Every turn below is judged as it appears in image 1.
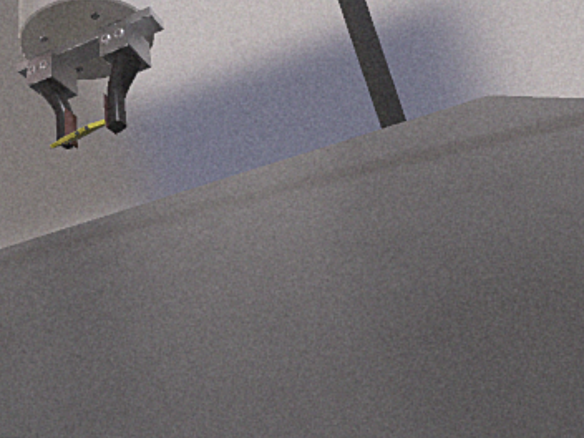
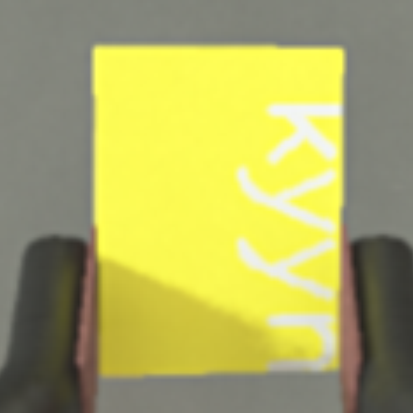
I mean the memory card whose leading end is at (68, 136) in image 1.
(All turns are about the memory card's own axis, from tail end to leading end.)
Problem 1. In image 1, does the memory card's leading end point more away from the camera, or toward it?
Toward

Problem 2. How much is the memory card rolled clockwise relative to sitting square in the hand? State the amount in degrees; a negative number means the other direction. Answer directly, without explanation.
-8

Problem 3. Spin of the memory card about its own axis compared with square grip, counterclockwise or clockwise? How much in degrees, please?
8 degrees counterclockwise
